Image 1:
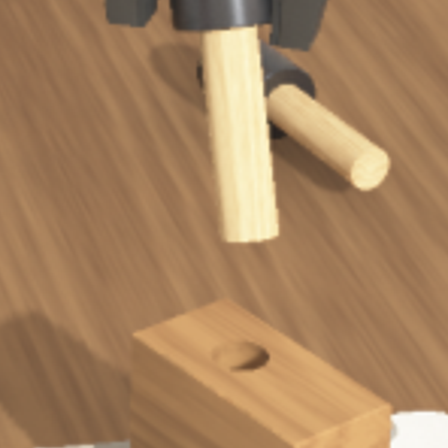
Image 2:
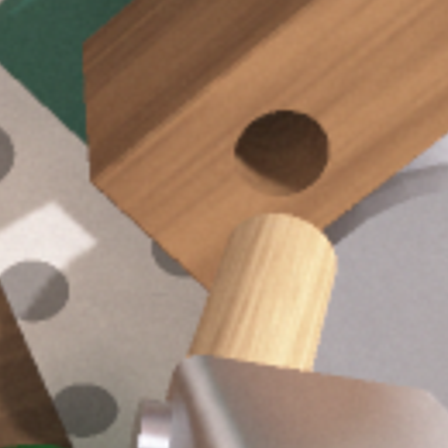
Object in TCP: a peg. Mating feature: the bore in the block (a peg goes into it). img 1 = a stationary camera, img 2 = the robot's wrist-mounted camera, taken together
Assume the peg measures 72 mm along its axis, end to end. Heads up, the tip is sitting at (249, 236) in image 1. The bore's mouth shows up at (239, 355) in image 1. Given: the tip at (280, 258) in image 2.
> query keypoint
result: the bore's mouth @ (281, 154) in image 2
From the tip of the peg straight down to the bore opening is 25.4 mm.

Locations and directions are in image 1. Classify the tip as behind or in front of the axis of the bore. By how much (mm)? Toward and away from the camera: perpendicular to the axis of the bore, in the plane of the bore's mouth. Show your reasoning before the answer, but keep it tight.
Image 1: tip at (249, 236), bore at (239, 355)
Image 2: tip at (280, 258), bore at (281, 154)
Let g be the gap along the axis, d the offset away from image 1's camera, and s the offset to the right in image 1
s ≈ 1.1 mm
In image 1 it looks 23.9 mm out along the axis: 0.85 g + 0.52 d = 23.9
In image 2 it looks -3.6 mm across the axis (right is positive): -0.94 d + 0.34 s = -3.6
Solving: g = 25.5 mm, d = 4.2 mm
=> Behind, 4.2 mm

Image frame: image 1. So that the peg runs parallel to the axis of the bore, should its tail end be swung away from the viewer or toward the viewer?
Toward

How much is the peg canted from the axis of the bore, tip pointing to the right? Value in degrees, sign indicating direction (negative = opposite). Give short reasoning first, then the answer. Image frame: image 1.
Tip at (249, 236)
30 mm back along its center line: (233, 89)
If it were straight, that would be at (254, 103)
The difference has a component of 21.2 px to the left
At about 5.03 px/mm, that's 21.2 / 5.03 = 4.2 mm
Its tail end leans asin(4.2 / 30) = 8° that way, so its tip points to the right
=> +8

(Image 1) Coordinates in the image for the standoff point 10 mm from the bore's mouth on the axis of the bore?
(241, 313)

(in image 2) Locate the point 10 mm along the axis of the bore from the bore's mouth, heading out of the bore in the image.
(295, 194)

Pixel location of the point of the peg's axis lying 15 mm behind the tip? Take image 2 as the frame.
(251, 357)

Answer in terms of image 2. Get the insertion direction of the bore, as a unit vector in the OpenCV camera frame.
[-0.07, -0.54, 0.84]

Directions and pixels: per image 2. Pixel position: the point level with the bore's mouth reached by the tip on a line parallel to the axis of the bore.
(247, 146)

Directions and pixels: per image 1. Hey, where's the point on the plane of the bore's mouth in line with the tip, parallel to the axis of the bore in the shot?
(245, 344)

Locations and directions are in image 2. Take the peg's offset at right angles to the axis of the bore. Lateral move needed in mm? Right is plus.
3.7 mm

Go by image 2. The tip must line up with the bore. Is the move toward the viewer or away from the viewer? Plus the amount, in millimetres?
Away, 2.4 mm

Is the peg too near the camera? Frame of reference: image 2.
Yes
